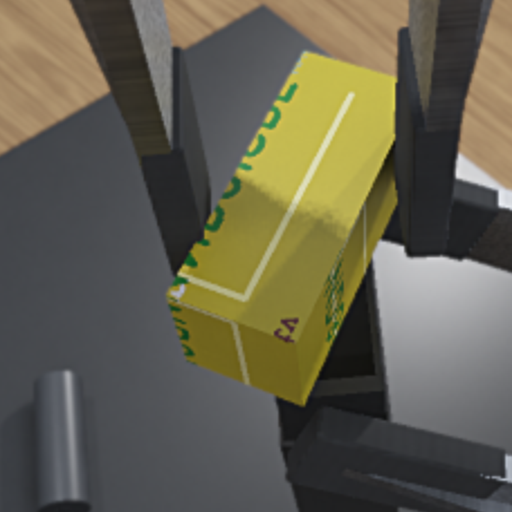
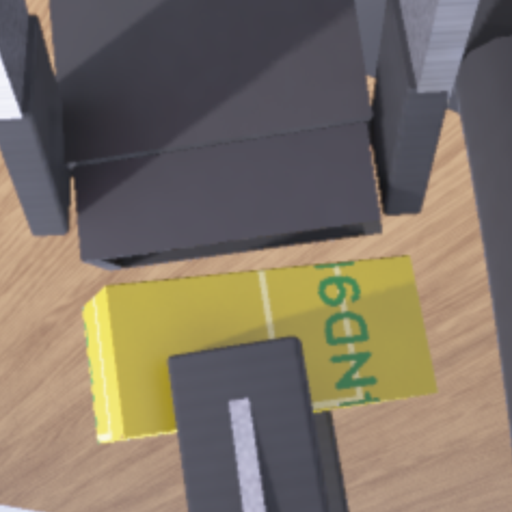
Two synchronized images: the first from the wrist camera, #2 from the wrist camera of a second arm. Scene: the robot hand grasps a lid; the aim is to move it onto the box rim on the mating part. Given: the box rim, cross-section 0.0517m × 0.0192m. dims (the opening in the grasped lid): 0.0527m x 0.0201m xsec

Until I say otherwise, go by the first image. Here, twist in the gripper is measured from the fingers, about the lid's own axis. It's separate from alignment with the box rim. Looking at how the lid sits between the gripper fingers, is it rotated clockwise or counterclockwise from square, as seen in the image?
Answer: Clockwise
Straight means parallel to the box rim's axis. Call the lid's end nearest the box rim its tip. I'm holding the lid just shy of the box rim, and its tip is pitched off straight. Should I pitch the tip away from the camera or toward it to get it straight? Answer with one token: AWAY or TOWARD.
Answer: TOWARD
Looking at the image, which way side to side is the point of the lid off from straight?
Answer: Left
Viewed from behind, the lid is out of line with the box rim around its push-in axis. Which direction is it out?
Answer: Clockwise
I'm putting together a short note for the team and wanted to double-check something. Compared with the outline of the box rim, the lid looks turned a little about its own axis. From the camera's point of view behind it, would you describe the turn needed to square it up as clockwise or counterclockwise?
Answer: Counterclockwise
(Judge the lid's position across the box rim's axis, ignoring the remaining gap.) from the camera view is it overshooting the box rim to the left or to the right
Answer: to the left
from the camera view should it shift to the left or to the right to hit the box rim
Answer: to the right
